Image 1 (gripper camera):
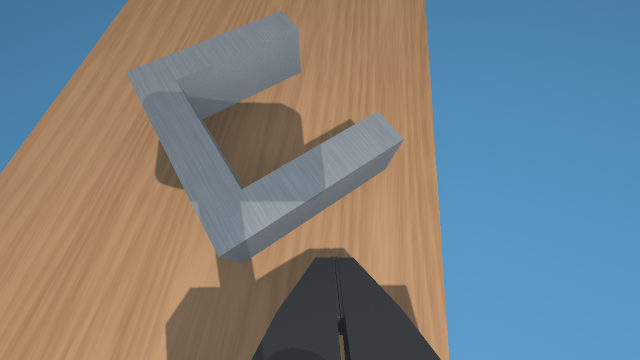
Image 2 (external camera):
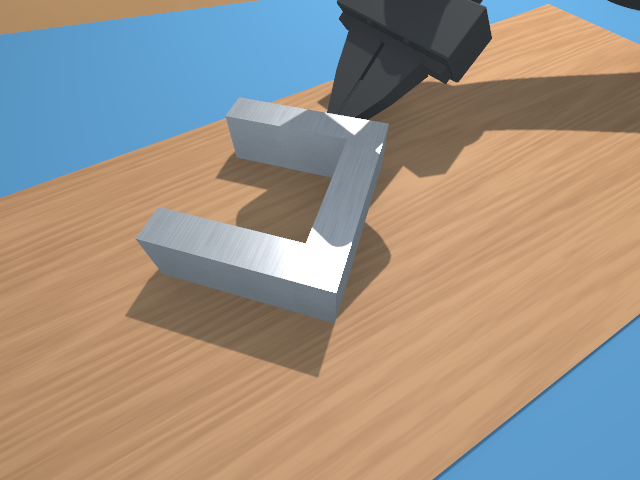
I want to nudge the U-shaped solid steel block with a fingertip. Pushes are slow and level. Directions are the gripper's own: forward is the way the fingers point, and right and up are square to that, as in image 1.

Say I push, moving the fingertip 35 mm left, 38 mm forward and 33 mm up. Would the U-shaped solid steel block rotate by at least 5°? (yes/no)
no

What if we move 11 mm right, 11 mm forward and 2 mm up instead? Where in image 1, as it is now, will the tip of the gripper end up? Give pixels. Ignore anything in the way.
(353, 246)
